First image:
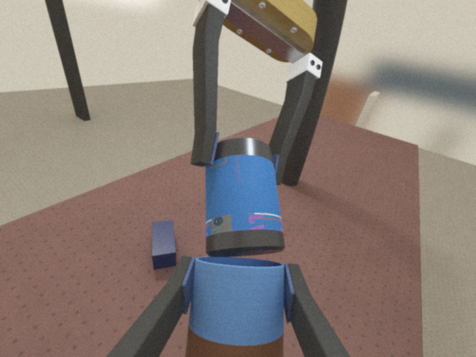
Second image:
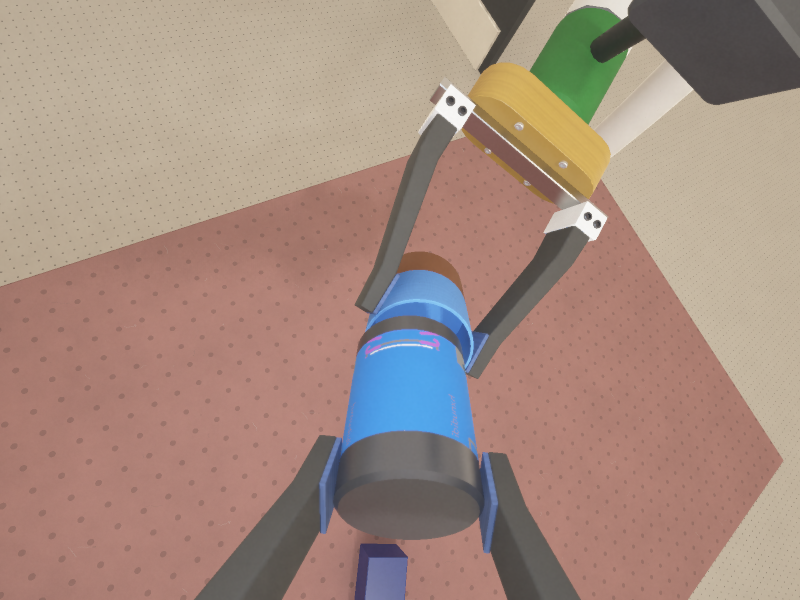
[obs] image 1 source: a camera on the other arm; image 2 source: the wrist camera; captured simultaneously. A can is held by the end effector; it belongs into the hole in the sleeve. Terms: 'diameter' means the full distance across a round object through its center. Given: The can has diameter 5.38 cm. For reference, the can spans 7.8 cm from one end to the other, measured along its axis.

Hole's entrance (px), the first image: [239, 261]
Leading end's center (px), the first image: [245, 253]
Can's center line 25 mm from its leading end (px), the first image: [243, 217]
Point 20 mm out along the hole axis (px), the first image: [241, 230]
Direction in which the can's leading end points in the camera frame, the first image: [0.06, 0.92, -0.39]
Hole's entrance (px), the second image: [417, 348]
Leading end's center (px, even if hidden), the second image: [409, 352]
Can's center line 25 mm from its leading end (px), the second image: [409, 391]
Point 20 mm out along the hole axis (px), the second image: [417, 372]
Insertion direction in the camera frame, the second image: [0.06, -0.47, 0.88]
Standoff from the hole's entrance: 4.6 mm
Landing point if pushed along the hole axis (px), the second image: [409, 347]
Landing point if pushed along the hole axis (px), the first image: [245, 261]
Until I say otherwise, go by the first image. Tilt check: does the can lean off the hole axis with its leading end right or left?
Right
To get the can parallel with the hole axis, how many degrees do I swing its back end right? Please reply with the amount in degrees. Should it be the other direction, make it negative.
+7
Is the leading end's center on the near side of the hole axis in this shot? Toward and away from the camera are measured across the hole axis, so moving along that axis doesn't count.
No
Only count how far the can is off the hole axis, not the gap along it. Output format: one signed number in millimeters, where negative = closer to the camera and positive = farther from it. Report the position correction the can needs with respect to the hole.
-2.1
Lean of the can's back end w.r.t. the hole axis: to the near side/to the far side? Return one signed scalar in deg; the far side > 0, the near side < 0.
+7
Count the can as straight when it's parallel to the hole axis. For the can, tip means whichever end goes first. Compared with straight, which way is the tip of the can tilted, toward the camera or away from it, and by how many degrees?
Toward the camera, 7°
